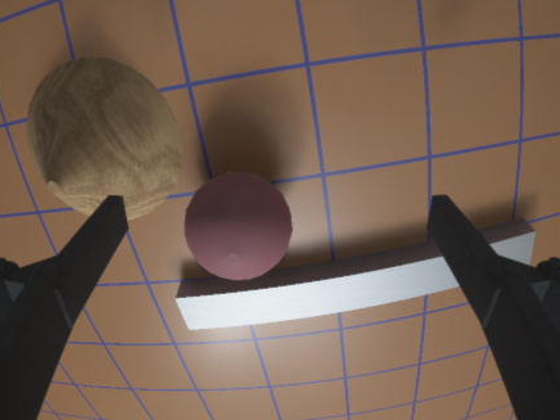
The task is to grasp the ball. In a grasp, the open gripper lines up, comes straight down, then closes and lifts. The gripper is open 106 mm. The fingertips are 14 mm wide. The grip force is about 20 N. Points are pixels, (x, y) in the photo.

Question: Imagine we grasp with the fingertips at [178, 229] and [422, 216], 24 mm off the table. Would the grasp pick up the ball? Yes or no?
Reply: Yes
